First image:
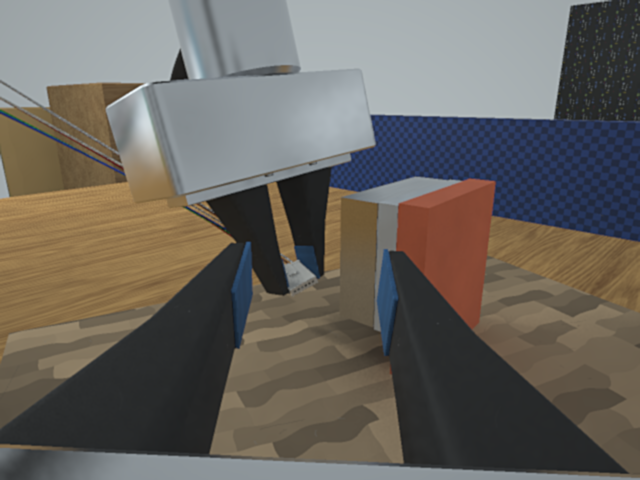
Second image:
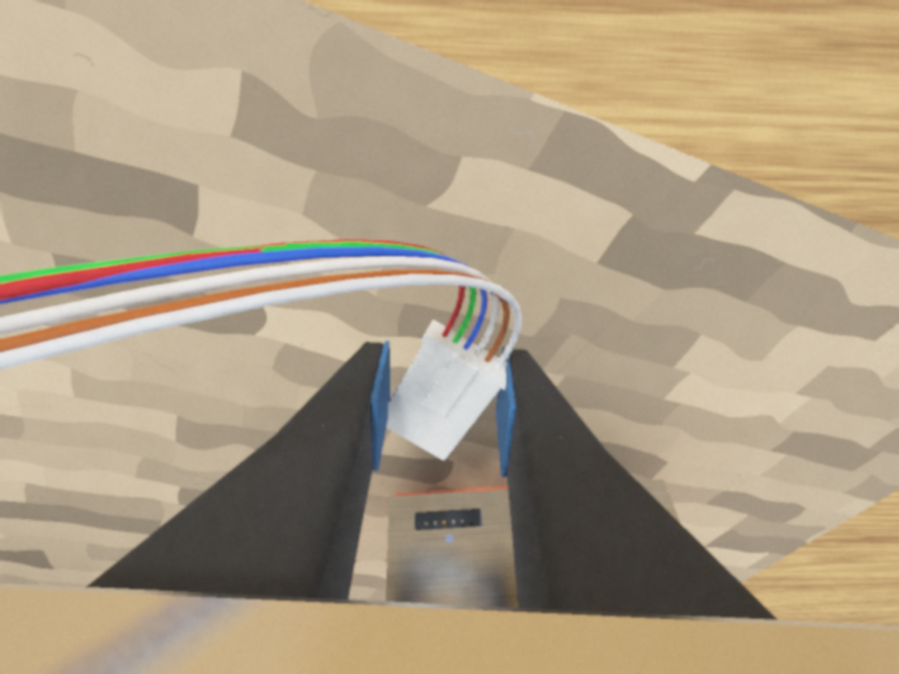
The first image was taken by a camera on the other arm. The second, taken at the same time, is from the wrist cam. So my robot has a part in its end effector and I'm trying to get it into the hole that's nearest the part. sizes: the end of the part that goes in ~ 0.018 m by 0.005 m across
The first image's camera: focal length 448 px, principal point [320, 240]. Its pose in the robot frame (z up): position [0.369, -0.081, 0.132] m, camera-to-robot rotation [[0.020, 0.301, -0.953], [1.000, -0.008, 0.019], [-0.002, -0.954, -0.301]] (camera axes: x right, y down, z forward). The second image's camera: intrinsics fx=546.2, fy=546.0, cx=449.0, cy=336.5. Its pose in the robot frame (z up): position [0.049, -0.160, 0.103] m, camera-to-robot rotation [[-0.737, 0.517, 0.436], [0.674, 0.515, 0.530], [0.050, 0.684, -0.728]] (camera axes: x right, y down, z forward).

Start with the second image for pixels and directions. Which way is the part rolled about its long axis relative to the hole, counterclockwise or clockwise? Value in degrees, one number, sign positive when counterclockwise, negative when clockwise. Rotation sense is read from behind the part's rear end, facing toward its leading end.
-21
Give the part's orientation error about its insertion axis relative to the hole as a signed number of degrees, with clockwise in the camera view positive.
21°
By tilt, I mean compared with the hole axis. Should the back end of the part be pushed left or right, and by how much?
Left, 27°
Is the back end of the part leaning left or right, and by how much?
Right, 27°
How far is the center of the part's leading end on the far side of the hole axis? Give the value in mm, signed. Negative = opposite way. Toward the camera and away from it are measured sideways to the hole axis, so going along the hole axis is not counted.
4
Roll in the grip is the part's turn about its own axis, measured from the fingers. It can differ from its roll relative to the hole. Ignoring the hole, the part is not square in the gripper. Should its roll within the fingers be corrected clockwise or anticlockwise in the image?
Anticlockwise
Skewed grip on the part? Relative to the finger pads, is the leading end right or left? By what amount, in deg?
left, 23°
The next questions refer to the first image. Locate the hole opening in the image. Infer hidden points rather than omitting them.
[357, 291]
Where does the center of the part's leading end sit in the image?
[304, 286]
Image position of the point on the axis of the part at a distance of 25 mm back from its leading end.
[289, 272]
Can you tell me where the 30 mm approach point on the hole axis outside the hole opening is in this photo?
[316, 278]
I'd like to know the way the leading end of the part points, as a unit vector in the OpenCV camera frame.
[0.40, 0.28, -0.87]
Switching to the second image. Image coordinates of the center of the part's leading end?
[413, 434]
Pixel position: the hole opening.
[448, 519]
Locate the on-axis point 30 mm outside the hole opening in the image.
[443, 455]
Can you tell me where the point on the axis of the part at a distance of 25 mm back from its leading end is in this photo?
[460, 366]
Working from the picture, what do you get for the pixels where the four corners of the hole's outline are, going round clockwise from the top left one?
[414, 512], [481, 508], [483, 526], [414, 530]
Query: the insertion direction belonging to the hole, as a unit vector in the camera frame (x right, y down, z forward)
[0.03, 0.73, 0.69]
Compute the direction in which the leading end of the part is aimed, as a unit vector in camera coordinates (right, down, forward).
[-0.43, 0.67, 0.61]
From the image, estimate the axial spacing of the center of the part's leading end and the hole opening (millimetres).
34 mm
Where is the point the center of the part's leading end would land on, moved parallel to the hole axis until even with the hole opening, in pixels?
[423, 508]
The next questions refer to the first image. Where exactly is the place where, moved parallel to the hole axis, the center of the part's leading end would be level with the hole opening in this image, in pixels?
[350, 301]
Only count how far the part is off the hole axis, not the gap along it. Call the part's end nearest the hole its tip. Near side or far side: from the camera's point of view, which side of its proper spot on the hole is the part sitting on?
Near side
